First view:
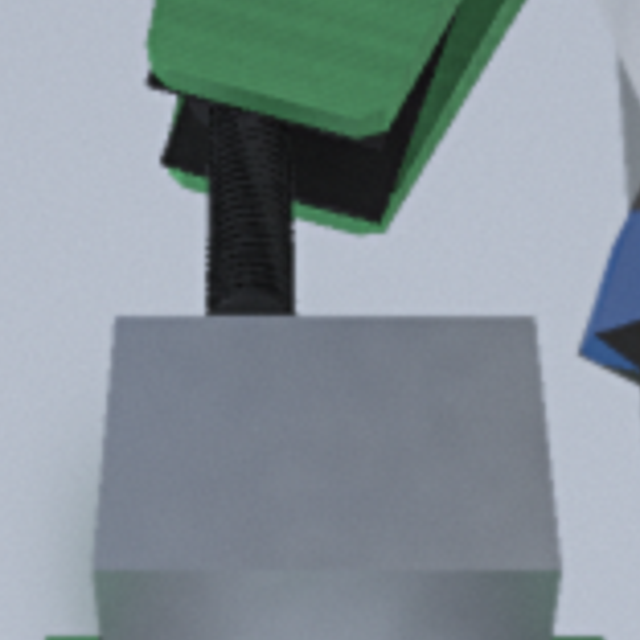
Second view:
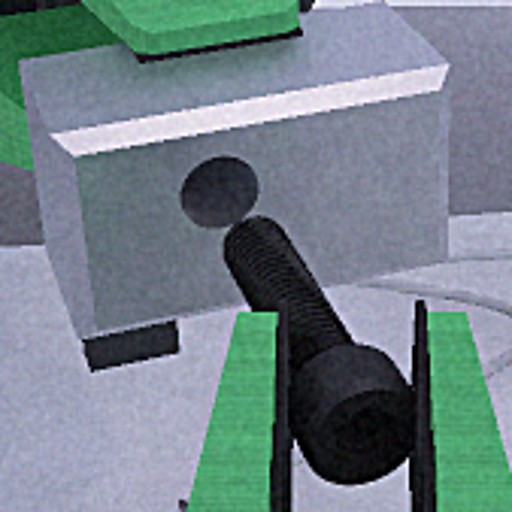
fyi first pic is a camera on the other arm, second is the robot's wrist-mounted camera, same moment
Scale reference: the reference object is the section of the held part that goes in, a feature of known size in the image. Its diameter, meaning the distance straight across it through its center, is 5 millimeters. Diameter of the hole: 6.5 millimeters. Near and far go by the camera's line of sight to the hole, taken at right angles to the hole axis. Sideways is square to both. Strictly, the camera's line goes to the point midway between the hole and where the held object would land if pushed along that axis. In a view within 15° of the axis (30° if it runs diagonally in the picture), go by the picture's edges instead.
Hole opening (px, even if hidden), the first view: (273, 481)
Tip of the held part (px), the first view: (251, 329)
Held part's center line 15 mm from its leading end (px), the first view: (250, 149)
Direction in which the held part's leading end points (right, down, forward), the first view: [0.02, 0.76, -0.65]
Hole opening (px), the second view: (219, 193)
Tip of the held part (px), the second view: (253, 244)
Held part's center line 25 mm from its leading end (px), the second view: (366, 436)
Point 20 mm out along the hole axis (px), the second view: (297, 322)
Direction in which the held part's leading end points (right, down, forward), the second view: [-0.30, -0.45, 0.84]
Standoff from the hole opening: 10.8 mm
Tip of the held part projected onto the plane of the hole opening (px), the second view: (214, 179)
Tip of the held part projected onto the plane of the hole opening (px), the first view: (247, 476)

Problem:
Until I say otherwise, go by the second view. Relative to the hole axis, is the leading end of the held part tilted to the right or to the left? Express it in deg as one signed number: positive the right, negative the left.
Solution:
0

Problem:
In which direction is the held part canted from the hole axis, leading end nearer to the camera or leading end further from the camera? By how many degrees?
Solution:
Further, 1°

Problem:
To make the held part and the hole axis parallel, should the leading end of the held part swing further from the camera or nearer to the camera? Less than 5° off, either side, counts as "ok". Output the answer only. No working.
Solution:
ok

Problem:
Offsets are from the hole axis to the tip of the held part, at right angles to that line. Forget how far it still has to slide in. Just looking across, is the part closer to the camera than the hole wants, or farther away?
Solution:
closer

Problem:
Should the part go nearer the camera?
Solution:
No

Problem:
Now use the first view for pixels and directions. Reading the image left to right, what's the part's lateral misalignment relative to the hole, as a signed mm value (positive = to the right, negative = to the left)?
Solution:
-1.3 mm
